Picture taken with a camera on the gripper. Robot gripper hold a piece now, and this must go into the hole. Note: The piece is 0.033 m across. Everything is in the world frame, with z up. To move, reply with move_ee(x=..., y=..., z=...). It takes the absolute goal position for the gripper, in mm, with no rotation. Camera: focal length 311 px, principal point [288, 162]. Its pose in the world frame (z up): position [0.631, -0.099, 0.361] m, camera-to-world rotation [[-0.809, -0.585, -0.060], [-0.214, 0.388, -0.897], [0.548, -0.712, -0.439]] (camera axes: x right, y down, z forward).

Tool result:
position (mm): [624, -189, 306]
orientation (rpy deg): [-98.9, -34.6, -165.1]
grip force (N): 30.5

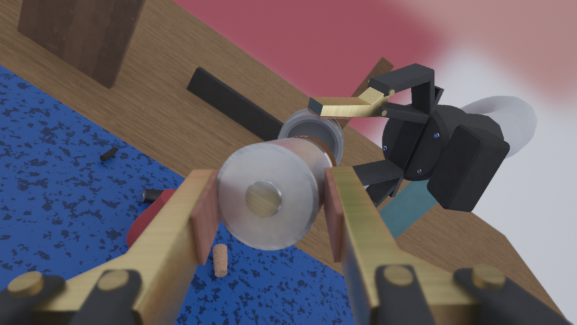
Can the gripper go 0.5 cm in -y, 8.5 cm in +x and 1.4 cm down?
move_ee(x=709, y=-194, z=292)
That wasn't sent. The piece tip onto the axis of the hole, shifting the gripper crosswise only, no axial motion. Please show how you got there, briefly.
Now at [624, -189, 306]
Move by [-1, 0, -2]
x: 624 - 1 = 623
y: -189 + 0 = -189
z: 306 - 2 = 304
Answer: move_ee(x=623, y=-189, z=304)
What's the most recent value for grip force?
30.5 N
